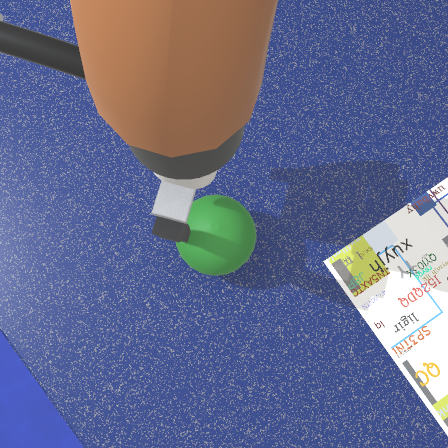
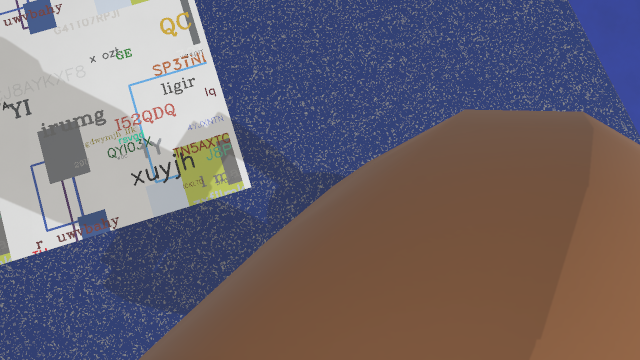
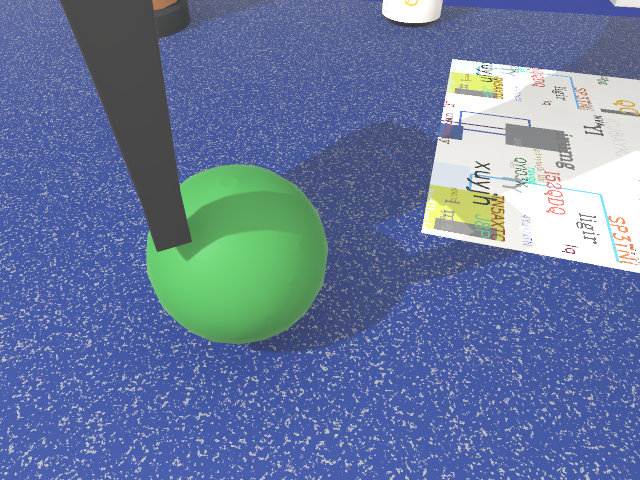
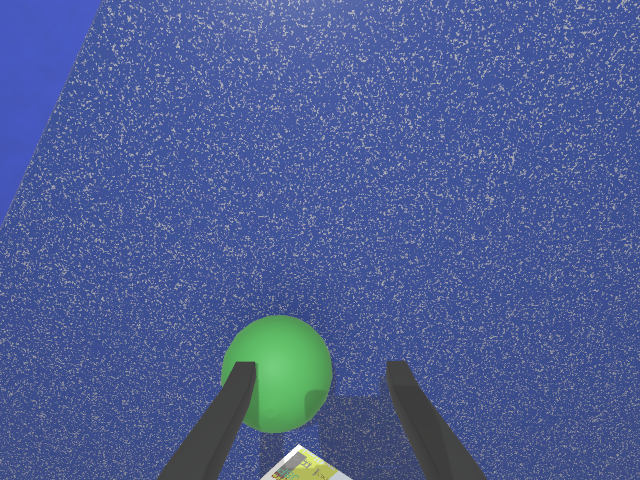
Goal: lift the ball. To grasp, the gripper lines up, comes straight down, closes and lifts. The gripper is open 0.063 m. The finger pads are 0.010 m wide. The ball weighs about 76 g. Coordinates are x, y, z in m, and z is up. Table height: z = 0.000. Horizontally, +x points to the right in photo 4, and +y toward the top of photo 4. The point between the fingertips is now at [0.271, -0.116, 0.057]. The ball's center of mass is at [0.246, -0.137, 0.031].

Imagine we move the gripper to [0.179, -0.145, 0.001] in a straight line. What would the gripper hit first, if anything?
The ball
